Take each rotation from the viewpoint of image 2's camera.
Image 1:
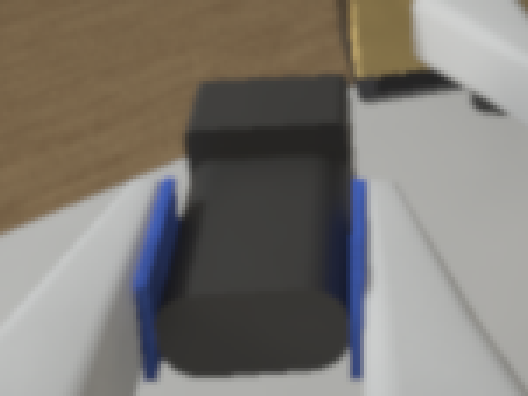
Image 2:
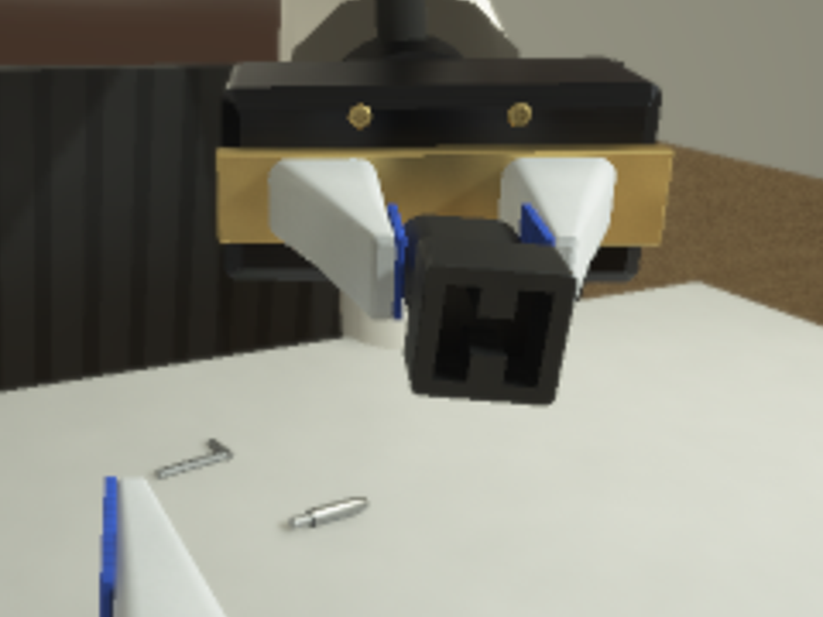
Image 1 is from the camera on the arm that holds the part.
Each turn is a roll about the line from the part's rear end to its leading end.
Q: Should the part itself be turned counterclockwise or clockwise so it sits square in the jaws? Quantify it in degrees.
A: 4° counterclockwise
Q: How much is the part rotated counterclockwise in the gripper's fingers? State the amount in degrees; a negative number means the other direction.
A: -4
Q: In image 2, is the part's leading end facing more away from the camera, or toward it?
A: toward
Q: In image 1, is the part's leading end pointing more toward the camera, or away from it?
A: away
